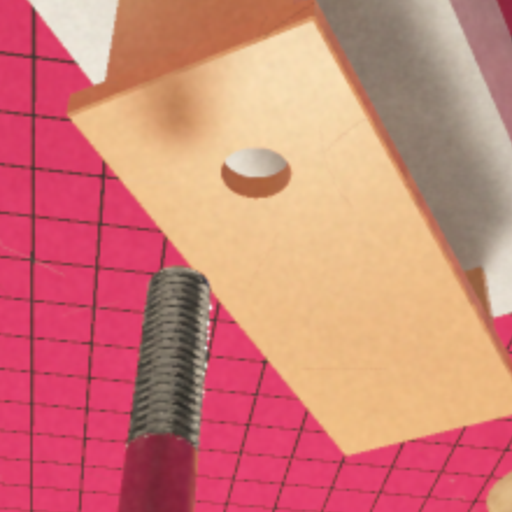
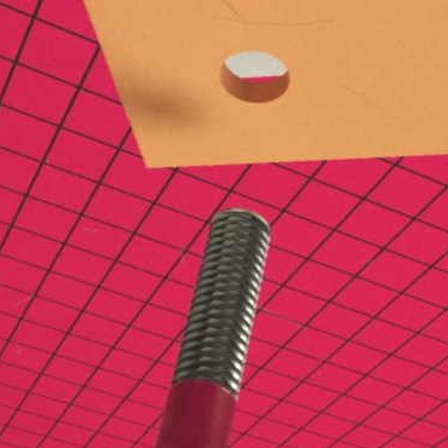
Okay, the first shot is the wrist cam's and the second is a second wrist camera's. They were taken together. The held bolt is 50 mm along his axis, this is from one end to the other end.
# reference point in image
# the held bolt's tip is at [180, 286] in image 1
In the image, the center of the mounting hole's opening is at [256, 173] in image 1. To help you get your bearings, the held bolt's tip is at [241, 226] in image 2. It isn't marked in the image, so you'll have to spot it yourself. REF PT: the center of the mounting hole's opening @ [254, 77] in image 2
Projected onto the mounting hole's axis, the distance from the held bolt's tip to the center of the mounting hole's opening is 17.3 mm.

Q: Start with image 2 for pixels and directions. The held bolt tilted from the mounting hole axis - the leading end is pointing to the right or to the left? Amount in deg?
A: right, 4 deg
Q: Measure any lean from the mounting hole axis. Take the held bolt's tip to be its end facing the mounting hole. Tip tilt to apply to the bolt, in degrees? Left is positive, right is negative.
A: +4°
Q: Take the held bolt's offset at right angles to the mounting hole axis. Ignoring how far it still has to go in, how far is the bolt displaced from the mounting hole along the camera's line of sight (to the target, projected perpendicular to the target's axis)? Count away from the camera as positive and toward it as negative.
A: +9 mm
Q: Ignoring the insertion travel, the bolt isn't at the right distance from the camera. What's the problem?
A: It's too far from the camera.
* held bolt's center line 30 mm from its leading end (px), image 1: [157, 494]
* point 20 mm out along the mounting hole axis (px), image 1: [253, 290]
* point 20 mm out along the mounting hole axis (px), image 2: [239, 194]
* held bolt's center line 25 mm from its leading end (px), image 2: [203, 396]
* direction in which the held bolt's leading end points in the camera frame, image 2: [0.15, -0.77, 0.62]
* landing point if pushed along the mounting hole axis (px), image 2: [254, 127]
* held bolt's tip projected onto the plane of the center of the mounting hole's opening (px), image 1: [188, 187]
